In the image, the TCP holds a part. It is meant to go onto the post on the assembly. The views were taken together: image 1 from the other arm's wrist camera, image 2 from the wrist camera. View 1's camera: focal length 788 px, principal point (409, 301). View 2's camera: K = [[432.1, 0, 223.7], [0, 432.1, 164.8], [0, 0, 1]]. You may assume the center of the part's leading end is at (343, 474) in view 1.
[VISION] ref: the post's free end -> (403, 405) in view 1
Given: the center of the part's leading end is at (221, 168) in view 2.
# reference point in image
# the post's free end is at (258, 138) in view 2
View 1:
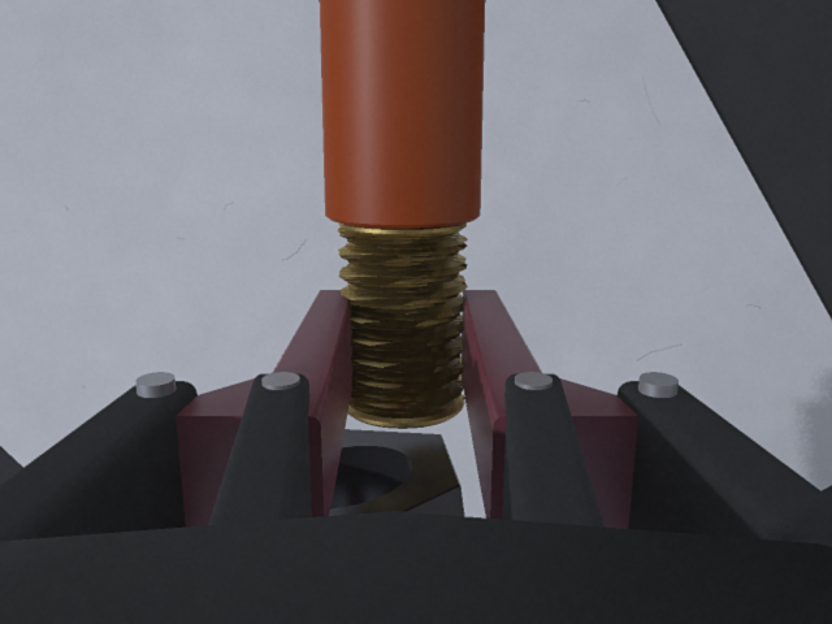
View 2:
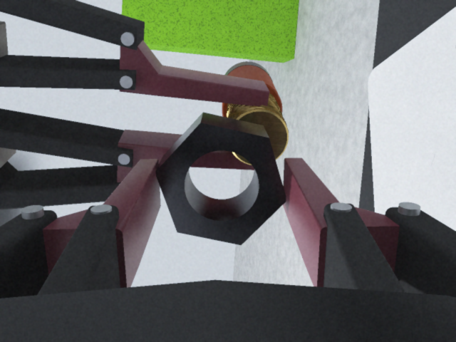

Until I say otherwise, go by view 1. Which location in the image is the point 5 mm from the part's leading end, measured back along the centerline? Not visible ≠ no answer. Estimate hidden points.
(347, 500)
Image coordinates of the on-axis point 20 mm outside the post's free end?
(403, 501)
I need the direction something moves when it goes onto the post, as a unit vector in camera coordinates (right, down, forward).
[0.00, -0.97, -0.24]
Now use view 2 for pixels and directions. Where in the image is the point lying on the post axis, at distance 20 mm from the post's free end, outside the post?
(263, 159)
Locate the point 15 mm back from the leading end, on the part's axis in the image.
(221, 181)
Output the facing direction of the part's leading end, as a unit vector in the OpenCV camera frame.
[-0.01, -0.28, 0.96]
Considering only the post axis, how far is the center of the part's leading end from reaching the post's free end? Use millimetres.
7.8 mm
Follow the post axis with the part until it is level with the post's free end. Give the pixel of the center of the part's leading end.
(221, 160)
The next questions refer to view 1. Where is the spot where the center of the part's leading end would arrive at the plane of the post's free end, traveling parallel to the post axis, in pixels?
(342, 433)
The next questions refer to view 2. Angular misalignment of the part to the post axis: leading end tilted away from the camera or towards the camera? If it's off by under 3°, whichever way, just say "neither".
away
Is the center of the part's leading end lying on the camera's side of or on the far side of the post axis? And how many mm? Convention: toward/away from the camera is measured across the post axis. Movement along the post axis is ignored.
7.1 mm to the far side
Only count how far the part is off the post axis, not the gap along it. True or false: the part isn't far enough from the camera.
False
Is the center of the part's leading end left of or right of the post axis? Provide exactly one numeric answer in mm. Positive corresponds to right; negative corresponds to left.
-15.1
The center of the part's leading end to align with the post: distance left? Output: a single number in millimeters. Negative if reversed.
-15.1
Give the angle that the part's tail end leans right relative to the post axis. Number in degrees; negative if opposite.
1
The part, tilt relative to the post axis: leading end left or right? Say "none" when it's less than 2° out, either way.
none
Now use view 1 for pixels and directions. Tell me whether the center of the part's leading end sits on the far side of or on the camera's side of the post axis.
camera's side
